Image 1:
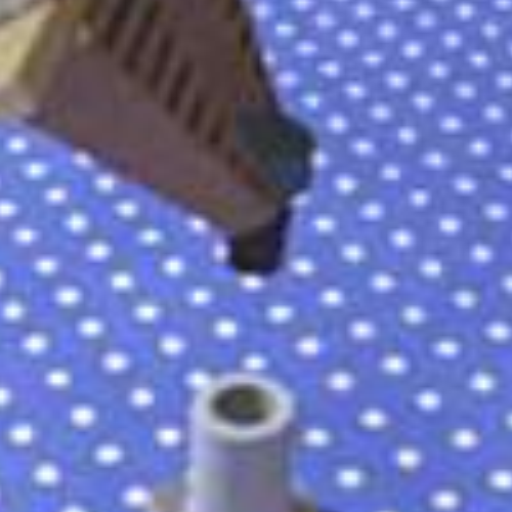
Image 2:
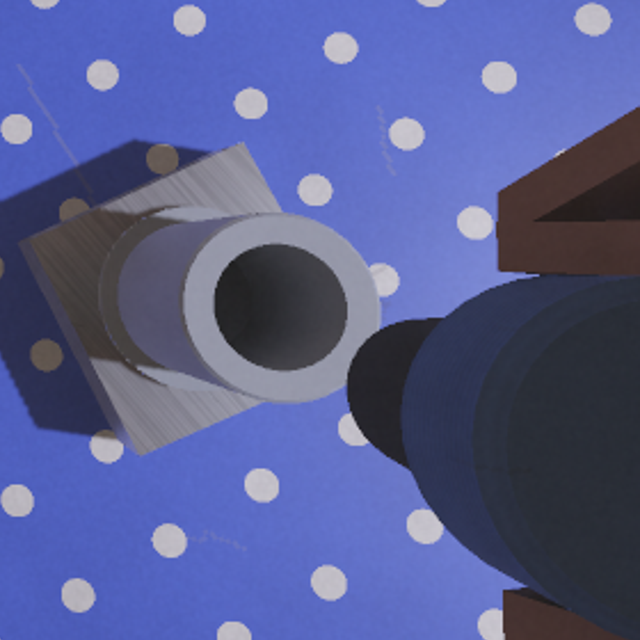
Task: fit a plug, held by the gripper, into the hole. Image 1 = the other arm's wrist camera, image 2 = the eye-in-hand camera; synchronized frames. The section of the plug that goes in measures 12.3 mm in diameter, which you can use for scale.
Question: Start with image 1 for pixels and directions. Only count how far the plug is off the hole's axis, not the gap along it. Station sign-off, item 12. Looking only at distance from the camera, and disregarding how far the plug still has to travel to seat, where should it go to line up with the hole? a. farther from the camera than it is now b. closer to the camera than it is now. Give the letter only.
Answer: b

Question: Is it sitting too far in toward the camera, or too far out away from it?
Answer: Too far out away from it

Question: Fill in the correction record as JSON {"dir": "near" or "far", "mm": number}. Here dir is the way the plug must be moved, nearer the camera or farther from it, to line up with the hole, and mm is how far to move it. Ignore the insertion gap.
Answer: {"dir": "near", "mm": 4.9}

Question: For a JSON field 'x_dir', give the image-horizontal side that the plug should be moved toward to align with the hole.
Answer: left

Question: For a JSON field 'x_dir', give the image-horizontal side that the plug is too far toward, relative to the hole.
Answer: right

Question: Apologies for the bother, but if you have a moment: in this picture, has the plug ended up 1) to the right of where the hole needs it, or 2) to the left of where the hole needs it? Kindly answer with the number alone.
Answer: 1

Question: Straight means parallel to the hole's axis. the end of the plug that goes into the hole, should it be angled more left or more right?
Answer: right

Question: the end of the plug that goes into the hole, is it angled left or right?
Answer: left

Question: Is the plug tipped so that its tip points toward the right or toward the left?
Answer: Its tip points toward the left.
